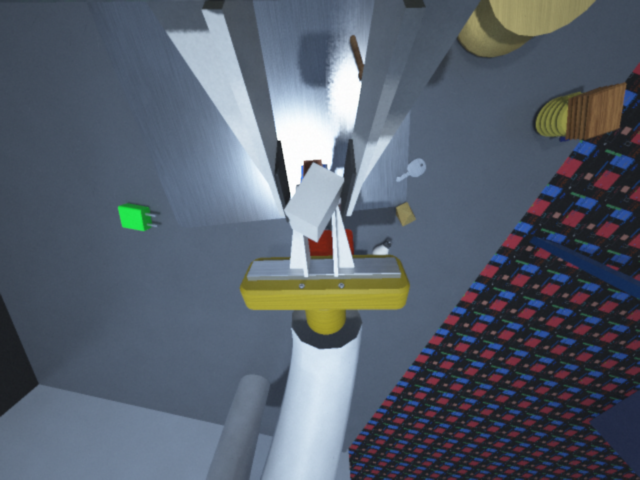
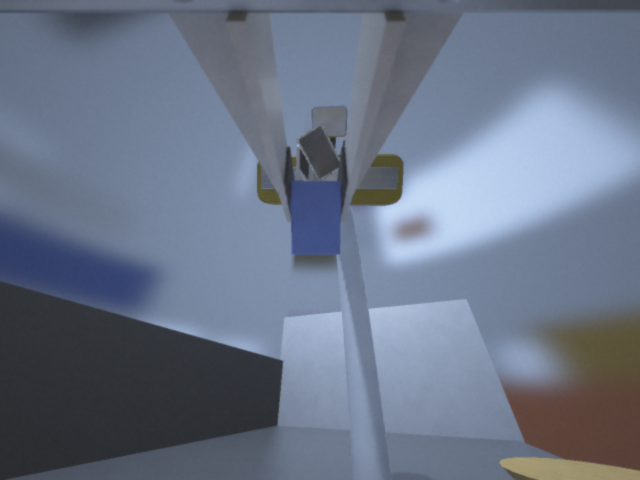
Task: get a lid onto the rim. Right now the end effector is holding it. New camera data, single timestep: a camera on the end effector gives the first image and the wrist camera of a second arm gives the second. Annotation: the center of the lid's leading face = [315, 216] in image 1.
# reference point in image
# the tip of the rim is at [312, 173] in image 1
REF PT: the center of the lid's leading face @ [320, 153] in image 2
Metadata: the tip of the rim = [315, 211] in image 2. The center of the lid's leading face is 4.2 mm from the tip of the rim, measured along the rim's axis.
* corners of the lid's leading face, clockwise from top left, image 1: [313, 192], [338, 204], [317, 242], [292, 228]
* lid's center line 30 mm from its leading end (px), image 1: [315, 195]
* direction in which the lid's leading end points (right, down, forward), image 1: [0.00, 0.21, 0.98]
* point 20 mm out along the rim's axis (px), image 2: [315, 208]
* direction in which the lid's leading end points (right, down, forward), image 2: [-0.10, 0.29, -0.95]
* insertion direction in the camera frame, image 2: [0.00, 0.20, -0.98]
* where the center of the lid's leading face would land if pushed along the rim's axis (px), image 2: [320, 151]
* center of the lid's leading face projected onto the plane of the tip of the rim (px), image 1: [316, 219]
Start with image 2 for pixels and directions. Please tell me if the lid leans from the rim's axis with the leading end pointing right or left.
left
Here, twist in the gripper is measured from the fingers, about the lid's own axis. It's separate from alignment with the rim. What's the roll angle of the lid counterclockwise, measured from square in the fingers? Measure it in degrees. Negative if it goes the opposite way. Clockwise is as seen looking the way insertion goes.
-29.3
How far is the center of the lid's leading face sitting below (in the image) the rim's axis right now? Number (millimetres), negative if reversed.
-32.1
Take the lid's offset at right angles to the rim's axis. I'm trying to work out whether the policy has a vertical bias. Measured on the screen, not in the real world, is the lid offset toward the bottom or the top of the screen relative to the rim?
Top
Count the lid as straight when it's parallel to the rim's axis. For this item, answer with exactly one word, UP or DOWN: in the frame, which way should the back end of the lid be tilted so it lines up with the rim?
DOWN
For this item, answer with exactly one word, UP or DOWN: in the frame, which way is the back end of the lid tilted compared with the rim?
UP
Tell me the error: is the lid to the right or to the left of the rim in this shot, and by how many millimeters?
To the right, 2.3 millimeters
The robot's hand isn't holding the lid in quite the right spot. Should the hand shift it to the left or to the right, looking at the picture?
It should shift it to the left.
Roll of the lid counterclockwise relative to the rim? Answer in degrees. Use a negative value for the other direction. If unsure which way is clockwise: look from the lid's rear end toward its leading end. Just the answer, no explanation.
-29.3
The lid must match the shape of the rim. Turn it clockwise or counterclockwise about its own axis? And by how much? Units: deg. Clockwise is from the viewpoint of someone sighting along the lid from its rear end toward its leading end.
counterclockwise, 29.3 degrees
